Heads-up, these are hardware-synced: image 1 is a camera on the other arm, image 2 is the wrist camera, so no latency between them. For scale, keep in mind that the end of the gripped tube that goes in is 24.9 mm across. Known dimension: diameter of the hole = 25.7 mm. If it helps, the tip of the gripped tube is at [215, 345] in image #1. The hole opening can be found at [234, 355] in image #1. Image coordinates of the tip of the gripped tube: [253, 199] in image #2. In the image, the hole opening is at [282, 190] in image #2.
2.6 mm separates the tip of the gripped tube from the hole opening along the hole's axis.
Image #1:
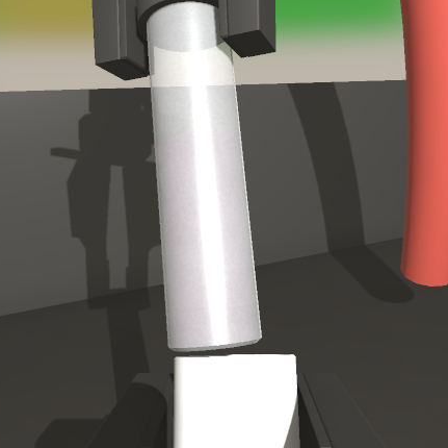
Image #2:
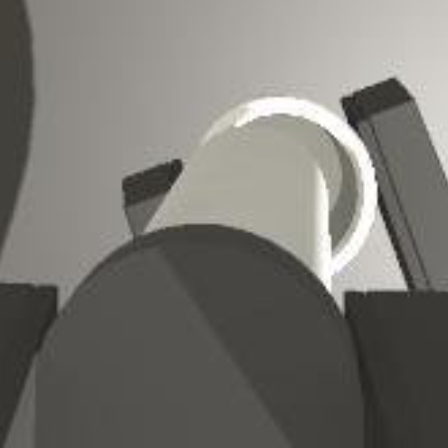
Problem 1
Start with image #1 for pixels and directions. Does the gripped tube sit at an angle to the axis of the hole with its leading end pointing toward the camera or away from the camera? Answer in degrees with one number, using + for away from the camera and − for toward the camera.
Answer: +5
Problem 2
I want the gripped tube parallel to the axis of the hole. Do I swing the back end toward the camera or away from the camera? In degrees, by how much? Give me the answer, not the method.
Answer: away, 5°
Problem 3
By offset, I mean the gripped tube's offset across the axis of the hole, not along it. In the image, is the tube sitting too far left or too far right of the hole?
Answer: Left
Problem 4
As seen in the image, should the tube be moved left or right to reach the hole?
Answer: Right
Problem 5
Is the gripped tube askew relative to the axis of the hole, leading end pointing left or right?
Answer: right
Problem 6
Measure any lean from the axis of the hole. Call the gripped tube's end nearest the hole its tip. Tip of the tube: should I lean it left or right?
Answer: Left.
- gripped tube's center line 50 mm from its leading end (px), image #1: [199, 164]
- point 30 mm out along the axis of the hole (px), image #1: [232, 243]
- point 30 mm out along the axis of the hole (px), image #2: [285, 205]
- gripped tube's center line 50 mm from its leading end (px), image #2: [233, 272]
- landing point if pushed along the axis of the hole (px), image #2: [253, 198]
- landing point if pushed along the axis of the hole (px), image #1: [215, 355]
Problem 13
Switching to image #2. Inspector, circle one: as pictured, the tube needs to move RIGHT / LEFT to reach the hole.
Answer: Right
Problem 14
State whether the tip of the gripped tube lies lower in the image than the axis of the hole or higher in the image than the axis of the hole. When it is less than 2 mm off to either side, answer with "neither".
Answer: neither
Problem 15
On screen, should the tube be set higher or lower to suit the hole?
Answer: higher
